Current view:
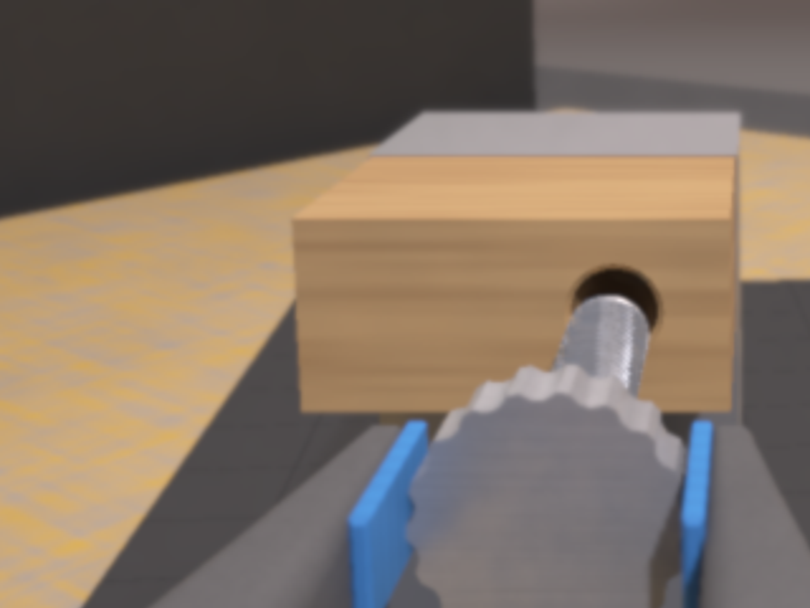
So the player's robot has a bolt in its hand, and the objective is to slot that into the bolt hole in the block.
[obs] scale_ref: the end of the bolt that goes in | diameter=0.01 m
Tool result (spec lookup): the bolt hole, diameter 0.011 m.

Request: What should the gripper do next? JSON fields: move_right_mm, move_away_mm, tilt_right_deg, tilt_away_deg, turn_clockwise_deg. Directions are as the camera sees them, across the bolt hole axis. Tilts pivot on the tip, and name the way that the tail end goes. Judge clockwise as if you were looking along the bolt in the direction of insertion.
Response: {"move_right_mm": -0.2, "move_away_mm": 0.3, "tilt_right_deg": 0, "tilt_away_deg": 0, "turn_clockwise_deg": 0}

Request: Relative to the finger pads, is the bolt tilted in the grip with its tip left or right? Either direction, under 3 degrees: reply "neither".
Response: neither
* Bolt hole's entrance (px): (614, 312)
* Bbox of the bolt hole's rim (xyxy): [570, 270, 657, 354]
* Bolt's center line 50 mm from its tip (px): (549, 520)
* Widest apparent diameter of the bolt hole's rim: 88 px
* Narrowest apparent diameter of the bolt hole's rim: 84 px
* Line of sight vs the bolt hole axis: 18 degrees
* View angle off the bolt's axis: 19 degrees
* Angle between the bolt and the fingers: 0 degrees
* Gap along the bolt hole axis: 9.4 mm
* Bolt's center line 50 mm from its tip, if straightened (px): (550, 518)
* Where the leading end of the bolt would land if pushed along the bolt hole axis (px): (616, 310)
